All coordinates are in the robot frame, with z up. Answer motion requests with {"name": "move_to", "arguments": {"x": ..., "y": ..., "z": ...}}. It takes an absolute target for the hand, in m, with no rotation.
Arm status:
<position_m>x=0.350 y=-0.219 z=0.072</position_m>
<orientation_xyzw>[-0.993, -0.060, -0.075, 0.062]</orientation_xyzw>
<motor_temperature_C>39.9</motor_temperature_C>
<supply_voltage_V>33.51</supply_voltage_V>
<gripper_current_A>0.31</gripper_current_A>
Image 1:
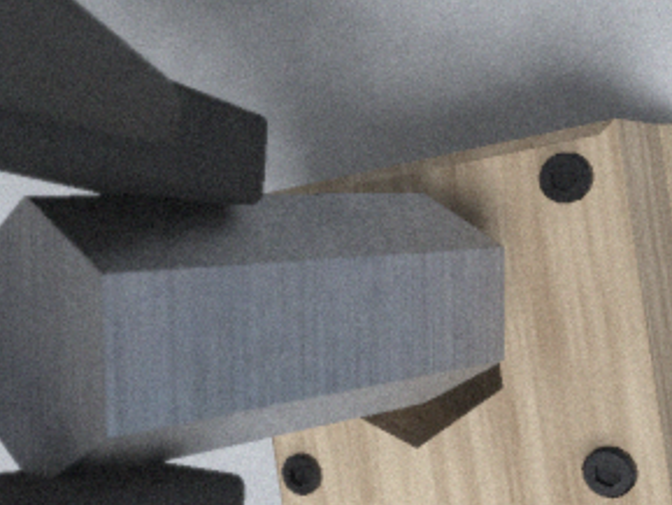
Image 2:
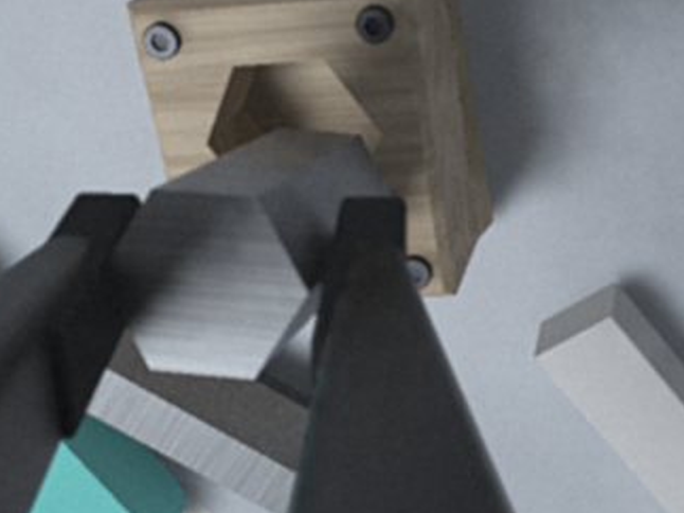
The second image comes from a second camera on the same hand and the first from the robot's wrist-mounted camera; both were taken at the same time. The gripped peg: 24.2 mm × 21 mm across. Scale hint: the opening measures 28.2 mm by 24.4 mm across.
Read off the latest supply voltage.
33.51 V
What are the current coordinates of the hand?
x=0.350 y=-0.219 z=0.072
